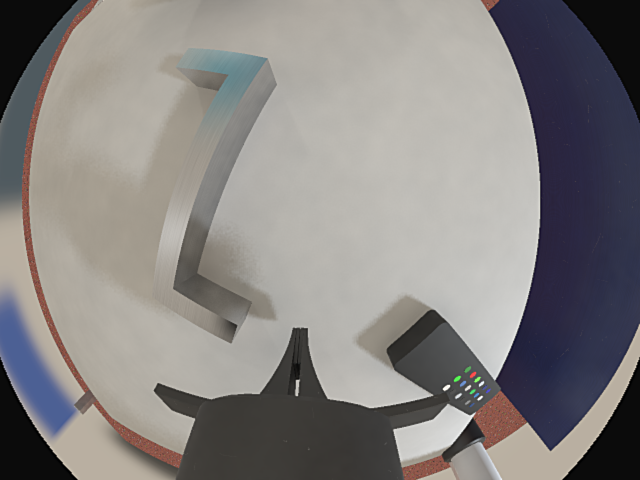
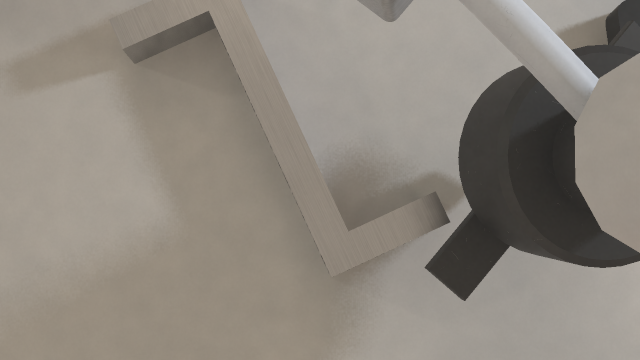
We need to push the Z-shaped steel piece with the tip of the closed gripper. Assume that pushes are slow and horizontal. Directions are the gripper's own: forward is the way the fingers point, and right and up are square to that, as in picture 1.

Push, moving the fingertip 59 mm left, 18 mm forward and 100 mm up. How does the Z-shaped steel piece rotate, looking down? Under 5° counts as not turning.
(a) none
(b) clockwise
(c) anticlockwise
a
